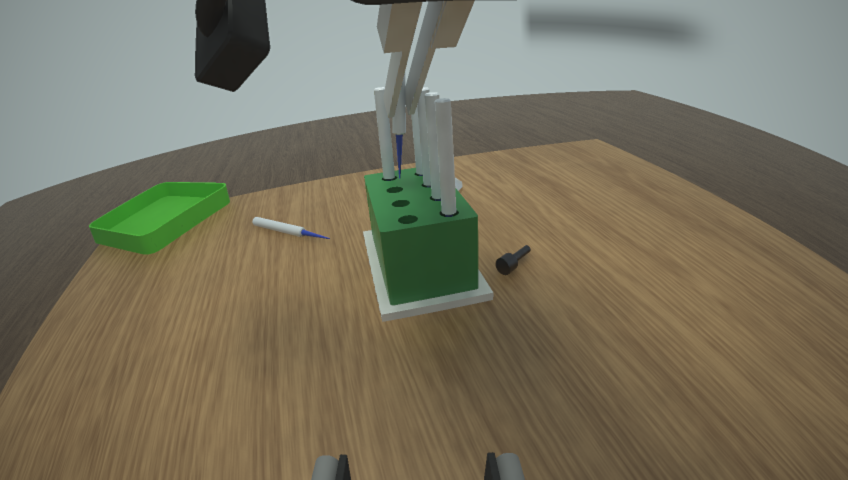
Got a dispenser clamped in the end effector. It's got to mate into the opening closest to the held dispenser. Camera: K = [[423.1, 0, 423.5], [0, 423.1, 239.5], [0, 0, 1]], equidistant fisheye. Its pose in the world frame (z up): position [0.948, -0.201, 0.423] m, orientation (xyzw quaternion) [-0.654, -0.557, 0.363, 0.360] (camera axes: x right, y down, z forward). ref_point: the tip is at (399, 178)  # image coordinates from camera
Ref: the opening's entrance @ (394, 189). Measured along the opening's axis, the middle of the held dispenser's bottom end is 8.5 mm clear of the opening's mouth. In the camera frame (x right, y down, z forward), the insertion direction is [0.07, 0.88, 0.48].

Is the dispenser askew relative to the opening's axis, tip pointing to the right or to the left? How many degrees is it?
left, 4.7 degrees
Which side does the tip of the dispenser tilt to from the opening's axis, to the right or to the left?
left
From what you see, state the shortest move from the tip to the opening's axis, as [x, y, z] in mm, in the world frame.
[0.9, -4.8, 0.0]
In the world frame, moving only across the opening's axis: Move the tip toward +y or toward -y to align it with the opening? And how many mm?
-y, 5 mm
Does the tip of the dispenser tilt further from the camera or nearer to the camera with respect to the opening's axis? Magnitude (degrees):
nearer, 0.6 degrees
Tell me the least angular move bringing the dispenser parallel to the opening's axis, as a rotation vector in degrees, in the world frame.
[5, 1, 0]
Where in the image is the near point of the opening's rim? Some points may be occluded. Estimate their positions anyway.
(394, 192)
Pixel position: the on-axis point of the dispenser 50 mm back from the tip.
(399, 113)
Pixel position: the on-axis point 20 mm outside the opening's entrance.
(392, 165)
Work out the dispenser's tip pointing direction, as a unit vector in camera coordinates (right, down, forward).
[-0.01, 0.89, 0.46]
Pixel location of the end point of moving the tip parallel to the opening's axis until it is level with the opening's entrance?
(400, 188)
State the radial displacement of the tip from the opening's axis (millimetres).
5 mm
